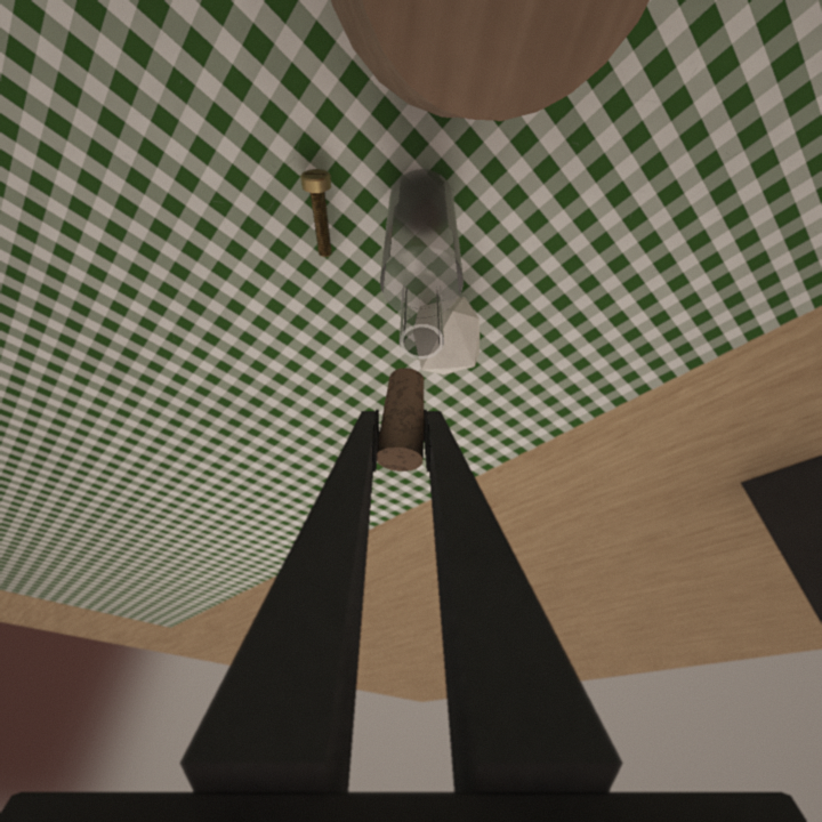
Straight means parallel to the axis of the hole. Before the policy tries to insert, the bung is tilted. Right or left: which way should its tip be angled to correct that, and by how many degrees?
Left, 3 degrees
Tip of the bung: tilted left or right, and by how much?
Right by 3°
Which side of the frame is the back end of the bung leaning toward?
Left
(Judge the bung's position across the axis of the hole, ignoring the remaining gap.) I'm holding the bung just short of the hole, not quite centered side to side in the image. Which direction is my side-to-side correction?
Rightward.
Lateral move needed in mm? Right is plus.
5 mm
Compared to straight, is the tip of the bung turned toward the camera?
Yes
